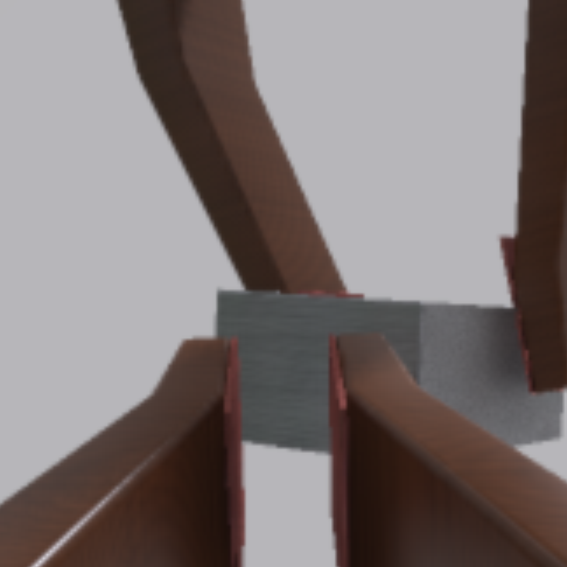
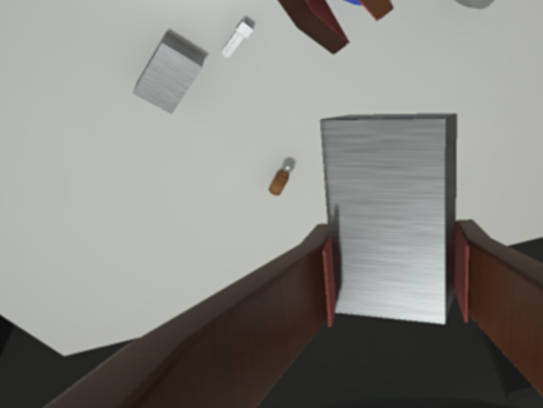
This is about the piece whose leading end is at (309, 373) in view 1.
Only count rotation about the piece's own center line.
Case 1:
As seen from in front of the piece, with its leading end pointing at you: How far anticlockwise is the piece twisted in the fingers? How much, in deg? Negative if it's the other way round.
-15.9
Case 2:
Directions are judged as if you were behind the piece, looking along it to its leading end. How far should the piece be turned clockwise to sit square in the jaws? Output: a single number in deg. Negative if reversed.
15.9
